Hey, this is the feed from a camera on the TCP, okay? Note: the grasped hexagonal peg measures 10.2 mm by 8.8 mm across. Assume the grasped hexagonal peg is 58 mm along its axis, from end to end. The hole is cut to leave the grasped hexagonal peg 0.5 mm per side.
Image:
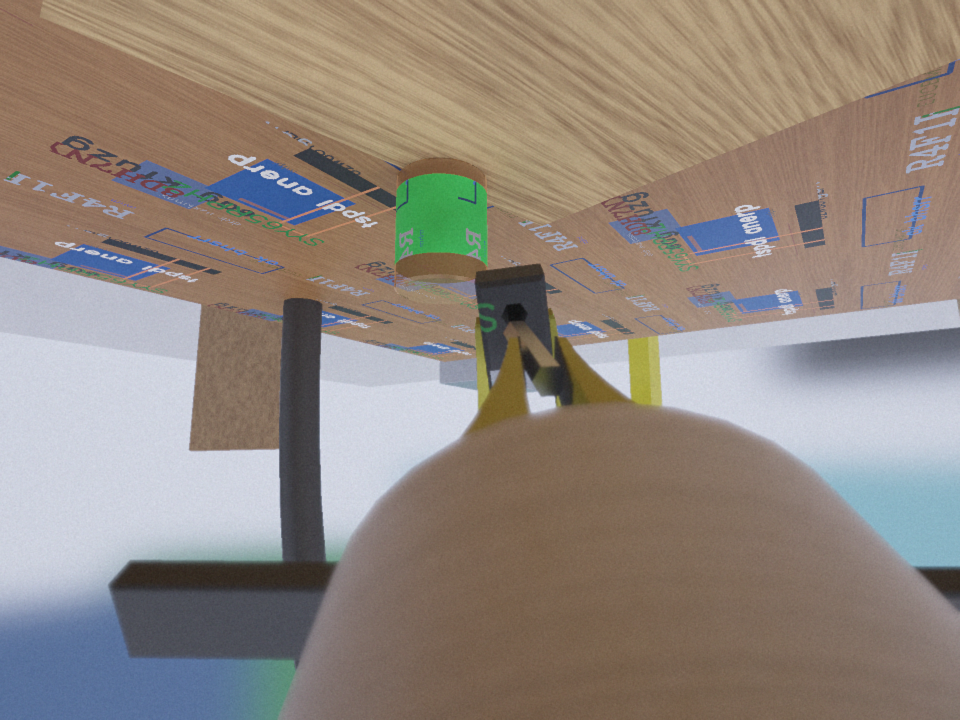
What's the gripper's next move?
Tilt the grasped hexagonal peg's tail end 7.5 degrees left and 2.9 degrees farther from the camera, pivoting on its tip. Twist it 7.1 degrees counterclockwise, as seen from its tail end. Then slide it straight in.

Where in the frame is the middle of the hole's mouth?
x=514, y=315

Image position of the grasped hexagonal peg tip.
x=516, y=332

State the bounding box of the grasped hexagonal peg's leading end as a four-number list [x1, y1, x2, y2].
[504, 321, 529, 344]

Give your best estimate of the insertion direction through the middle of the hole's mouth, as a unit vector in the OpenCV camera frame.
[0.03, -0.34, 0.94]

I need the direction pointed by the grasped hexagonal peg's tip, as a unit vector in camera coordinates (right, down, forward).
[-0.10, -0.28, 0.96]

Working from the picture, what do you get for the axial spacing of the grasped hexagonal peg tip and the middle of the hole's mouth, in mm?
25.9 mm

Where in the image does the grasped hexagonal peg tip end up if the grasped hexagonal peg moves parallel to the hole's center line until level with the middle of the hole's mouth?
x=514, y=314

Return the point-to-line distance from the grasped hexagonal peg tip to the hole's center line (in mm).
0.4 mm

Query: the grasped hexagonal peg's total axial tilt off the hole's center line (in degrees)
8.0 degrees
